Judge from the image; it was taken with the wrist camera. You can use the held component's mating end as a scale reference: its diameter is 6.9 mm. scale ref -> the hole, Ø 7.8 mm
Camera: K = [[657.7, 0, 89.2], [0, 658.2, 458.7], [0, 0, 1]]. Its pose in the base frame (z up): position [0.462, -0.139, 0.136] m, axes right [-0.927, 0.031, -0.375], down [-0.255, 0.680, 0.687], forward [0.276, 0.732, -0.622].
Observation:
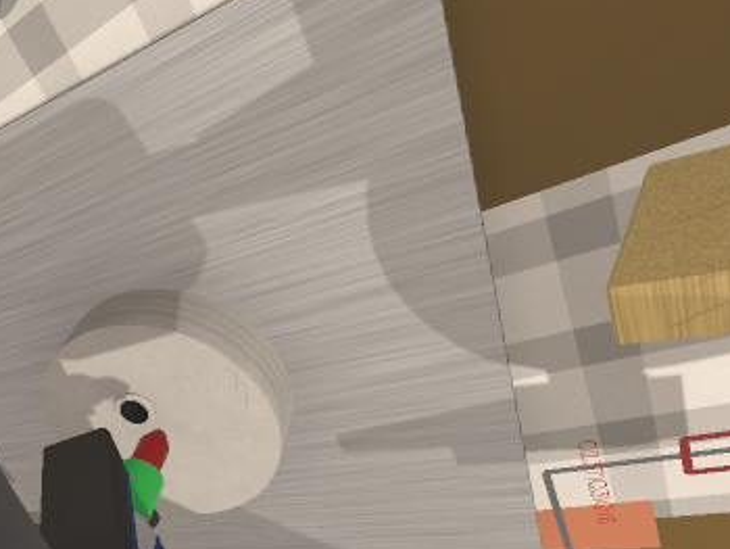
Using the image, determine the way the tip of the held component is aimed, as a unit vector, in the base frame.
[0.00, 0.00, -1.00]

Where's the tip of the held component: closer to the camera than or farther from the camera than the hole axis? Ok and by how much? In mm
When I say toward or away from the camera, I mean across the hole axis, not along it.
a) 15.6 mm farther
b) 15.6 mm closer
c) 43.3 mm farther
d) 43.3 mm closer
b

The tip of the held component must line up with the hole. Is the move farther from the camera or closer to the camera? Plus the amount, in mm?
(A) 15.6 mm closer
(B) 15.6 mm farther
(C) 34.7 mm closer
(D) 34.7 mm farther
B

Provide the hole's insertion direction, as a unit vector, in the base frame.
[0.00, 0.00, -1.00]

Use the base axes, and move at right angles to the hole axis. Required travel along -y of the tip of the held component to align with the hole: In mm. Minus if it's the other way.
-12.7

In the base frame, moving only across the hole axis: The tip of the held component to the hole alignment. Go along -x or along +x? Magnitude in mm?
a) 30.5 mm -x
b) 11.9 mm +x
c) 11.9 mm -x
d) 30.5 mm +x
b

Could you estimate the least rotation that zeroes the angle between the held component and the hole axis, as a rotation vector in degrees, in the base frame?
[0, 0, 0]

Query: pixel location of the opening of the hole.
(133, 412)

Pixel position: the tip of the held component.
(159, 434)

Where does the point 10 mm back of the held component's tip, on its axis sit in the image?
(144, 466)

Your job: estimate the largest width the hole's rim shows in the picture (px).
31

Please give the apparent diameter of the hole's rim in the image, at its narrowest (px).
21

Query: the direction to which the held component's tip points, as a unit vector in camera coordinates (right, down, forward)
[0.37, -0.69, 0.62]

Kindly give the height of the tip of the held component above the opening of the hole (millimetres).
17.6

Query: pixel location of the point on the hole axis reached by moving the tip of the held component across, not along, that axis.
(109, 460)

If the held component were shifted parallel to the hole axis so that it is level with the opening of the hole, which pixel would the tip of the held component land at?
(182, 384)

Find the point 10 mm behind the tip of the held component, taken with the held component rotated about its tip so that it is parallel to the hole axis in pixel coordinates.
(144, 466)
